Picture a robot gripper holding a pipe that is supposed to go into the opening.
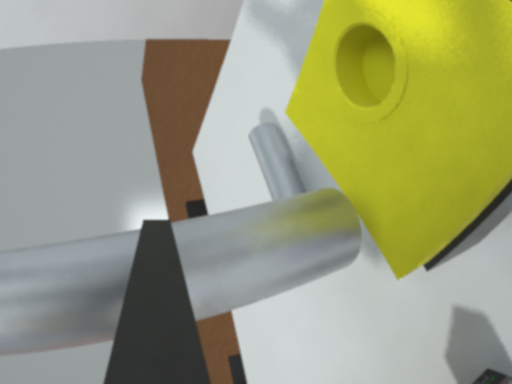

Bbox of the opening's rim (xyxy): [334, 24, 393, 107]
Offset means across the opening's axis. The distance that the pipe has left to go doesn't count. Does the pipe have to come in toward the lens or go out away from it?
in
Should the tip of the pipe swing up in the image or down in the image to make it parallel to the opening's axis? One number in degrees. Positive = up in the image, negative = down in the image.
0
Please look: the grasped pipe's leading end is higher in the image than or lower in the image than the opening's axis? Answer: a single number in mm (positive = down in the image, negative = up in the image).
48.9
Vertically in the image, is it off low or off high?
Low
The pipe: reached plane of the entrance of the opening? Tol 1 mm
No
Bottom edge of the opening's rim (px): (371, 106)
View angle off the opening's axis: 41°
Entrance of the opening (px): (361, 66)
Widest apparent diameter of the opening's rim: 83 px
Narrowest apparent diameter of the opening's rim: 60 px
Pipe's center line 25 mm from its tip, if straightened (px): (267, 249)
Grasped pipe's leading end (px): (332, 228)
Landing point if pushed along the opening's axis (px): (365, 216)
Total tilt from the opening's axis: 0°
